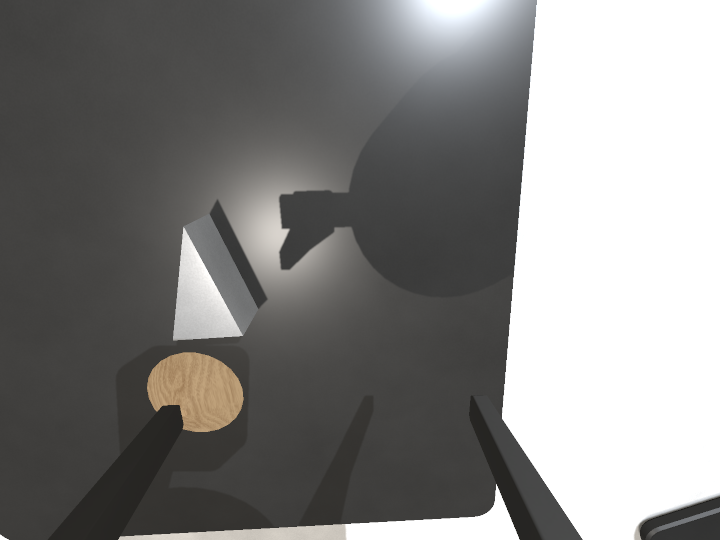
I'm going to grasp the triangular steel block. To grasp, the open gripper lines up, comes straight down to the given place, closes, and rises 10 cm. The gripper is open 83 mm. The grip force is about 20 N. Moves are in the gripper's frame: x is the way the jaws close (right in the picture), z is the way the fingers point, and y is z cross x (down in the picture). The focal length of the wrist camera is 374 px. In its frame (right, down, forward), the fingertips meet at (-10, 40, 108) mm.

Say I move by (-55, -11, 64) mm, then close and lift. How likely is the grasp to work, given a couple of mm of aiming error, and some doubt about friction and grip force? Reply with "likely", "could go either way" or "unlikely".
likely
